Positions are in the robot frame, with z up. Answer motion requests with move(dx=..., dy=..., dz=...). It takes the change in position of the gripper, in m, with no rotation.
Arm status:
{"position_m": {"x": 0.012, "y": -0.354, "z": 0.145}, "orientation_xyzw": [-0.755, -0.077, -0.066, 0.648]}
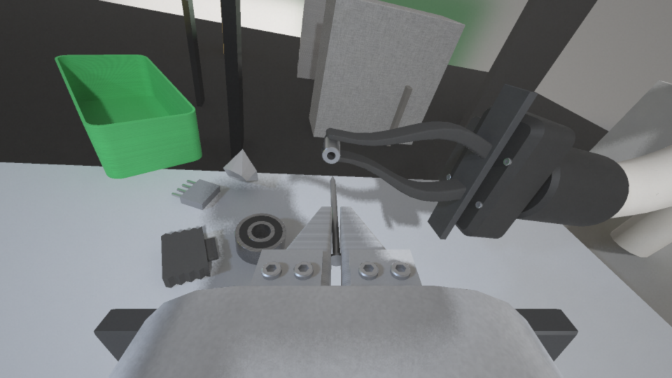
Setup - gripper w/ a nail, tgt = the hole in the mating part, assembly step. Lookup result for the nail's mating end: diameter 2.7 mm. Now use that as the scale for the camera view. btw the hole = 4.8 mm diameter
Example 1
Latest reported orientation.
[-0.755, -0.077, -0.066, 0.648]

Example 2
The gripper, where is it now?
{"x": 0.012, "y": -0.354, "z": 0.145}

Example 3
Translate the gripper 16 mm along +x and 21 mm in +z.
move(dx=0.016, dy=0.000, dz=0.021)
